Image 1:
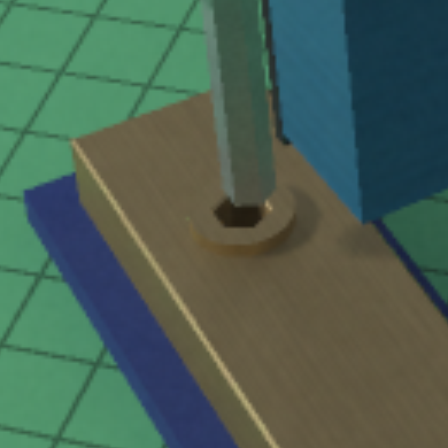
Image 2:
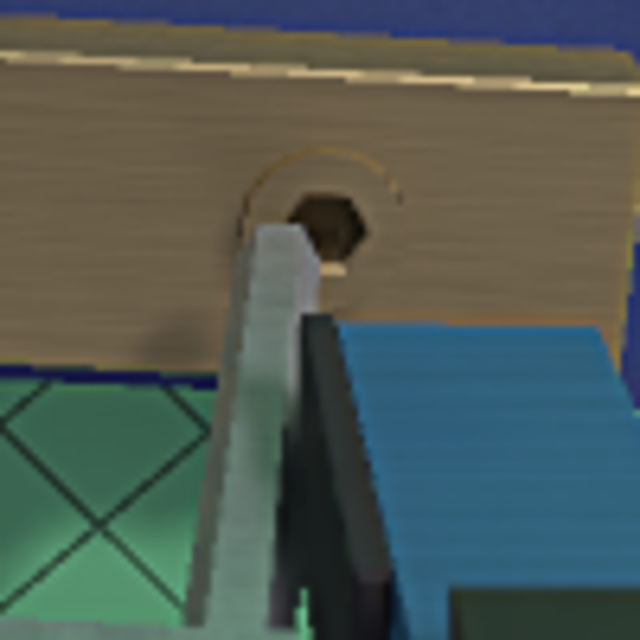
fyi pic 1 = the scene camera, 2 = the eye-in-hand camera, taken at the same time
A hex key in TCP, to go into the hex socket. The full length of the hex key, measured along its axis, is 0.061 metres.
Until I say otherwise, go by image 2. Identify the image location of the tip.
(278,256)
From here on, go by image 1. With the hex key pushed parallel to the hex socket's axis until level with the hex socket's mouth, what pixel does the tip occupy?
(254,229)
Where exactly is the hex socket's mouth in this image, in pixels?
(241,208)
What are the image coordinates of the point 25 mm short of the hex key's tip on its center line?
(230,11)
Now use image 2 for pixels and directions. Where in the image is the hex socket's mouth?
(324,232)
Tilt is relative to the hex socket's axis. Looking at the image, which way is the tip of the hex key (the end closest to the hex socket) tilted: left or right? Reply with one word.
right
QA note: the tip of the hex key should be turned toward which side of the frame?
Left
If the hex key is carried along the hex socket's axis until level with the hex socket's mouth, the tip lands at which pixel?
(272,227)
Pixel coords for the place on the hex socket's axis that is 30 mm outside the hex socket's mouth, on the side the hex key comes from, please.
(372,423)
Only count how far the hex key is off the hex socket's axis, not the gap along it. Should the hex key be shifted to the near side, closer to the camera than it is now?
No
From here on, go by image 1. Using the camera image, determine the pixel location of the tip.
(250,190)
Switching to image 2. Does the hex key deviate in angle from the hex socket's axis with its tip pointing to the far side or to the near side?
far side
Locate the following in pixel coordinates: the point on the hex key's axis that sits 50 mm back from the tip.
(242,603)
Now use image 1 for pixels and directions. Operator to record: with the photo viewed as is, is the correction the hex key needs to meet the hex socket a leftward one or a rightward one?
Leftward
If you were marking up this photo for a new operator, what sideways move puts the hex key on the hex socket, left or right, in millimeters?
Left, 1.1 mm
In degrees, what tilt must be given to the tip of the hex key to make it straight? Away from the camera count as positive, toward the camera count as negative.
-6.5°
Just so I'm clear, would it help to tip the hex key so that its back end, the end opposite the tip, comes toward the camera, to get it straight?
No
